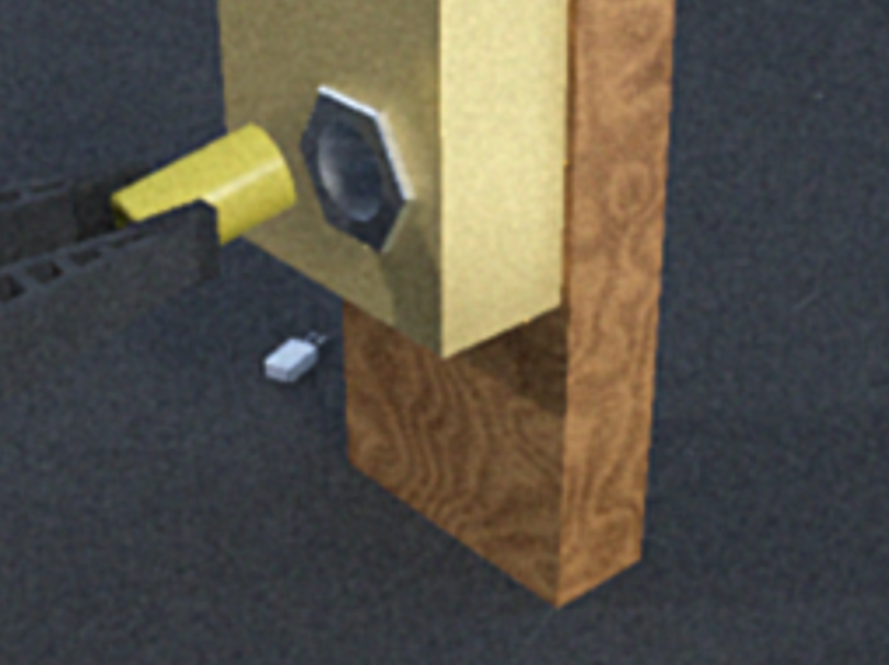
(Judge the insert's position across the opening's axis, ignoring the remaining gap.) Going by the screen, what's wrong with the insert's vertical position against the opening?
It's high

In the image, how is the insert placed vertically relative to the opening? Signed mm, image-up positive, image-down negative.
+6.0 mm

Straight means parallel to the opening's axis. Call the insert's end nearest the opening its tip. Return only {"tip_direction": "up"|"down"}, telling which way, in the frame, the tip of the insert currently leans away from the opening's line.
{"tip_direction": "up"}

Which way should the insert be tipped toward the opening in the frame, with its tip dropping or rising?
dropping

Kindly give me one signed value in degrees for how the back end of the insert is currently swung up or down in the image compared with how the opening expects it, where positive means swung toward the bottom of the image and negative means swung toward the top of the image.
+8°

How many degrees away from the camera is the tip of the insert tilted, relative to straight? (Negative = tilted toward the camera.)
-13°
